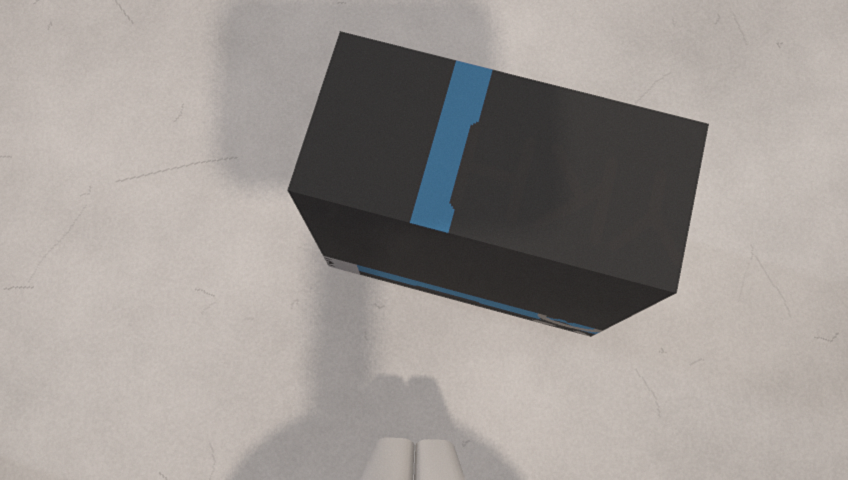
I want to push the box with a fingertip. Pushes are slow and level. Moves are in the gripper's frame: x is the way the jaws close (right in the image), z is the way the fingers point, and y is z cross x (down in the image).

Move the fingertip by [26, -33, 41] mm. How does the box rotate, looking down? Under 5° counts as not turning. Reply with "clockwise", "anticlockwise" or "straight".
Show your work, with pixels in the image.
The push goes from [414, 460] to [546, 206].
In the image, it goes mostly up.
The center of mass is at [485, 207]. Projected to the push's height, it's at [483, 211].
The push's line passes right of the center of mass.
Pushing up, right of the center of mass, turns it counterclockwise.
Answer: anticlockwise
